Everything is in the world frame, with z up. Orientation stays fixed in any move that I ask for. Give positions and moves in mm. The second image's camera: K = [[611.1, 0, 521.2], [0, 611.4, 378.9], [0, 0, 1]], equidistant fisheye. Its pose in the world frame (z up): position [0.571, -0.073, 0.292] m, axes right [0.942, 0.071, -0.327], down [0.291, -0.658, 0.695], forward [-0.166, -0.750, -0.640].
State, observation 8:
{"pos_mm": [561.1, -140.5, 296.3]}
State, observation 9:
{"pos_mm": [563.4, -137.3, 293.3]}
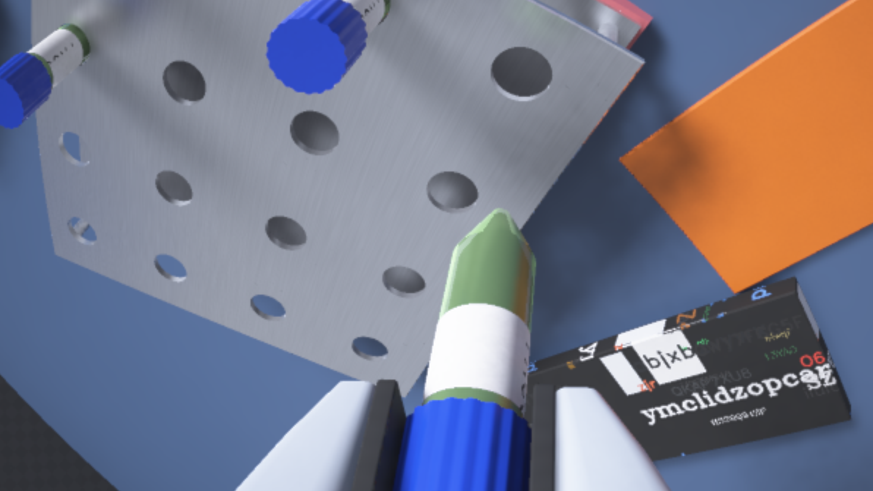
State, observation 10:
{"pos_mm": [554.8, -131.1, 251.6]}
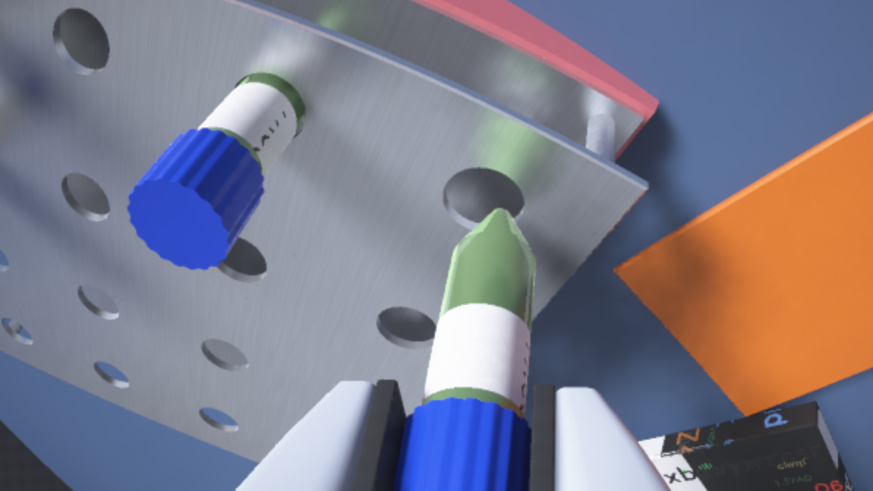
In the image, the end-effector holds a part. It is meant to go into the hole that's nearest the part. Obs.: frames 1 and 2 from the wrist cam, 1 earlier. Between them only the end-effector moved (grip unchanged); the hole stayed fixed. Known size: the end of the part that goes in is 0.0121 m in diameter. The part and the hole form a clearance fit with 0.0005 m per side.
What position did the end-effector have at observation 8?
[561.1, -140.5, 296.3]
